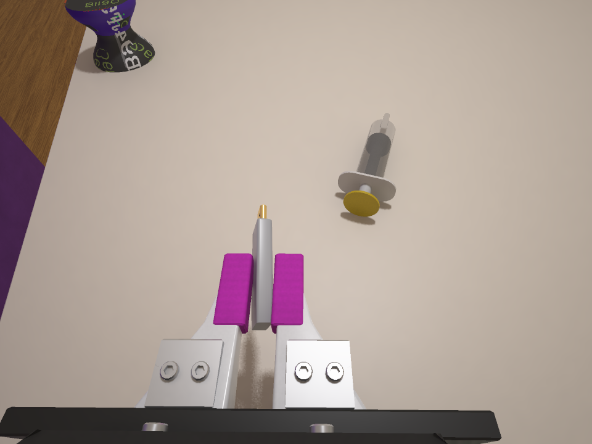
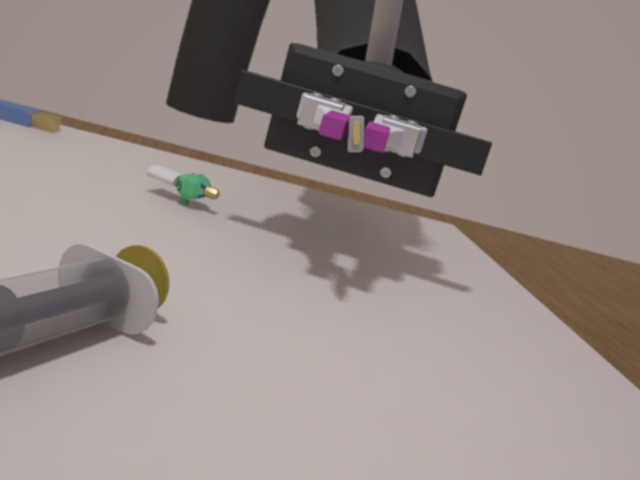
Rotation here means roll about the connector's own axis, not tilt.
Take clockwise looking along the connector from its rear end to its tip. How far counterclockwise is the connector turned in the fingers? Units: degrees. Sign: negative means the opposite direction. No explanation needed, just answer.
-15
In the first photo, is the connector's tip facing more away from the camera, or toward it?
away
